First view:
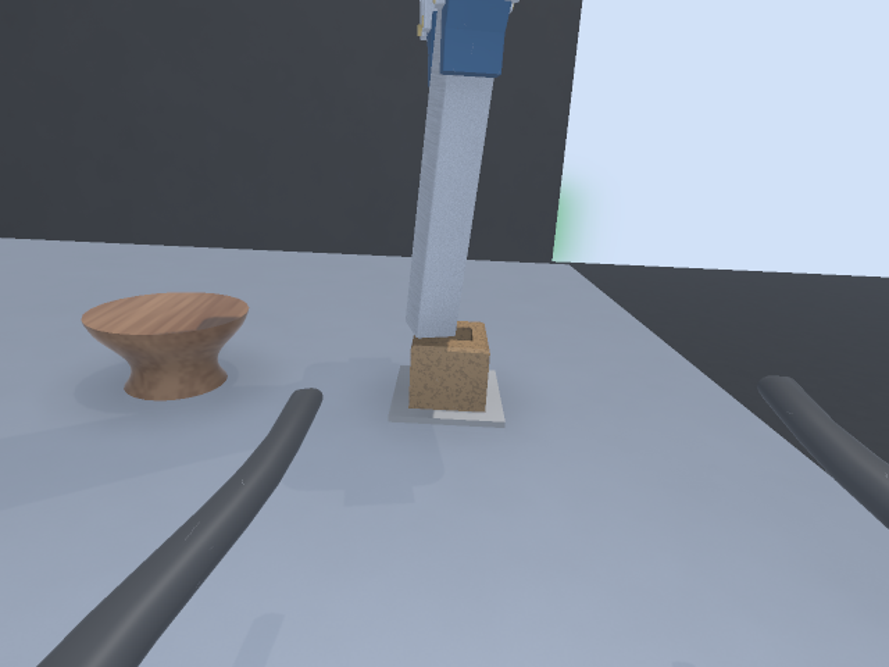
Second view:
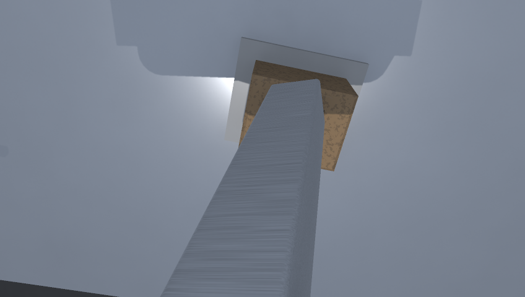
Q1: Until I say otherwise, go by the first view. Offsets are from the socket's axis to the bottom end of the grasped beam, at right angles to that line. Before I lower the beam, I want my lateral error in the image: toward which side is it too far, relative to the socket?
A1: The left.
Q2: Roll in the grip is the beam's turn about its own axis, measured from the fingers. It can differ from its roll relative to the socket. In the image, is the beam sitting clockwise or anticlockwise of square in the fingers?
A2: anticlockwise
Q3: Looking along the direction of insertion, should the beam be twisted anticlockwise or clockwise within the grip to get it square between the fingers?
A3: clockwise
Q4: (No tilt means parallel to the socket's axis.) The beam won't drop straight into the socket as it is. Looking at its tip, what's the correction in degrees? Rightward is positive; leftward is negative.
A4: +4°
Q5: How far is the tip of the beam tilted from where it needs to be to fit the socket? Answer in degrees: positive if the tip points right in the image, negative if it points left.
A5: -4°
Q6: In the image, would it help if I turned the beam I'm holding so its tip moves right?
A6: Yes
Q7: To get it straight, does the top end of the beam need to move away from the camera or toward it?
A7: Away
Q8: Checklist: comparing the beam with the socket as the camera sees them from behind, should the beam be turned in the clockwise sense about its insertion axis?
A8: Yes
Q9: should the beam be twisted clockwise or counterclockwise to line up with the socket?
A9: clockwise
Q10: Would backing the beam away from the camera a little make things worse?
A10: No
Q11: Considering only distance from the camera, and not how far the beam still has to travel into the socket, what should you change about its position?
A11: Move it farther from the camera
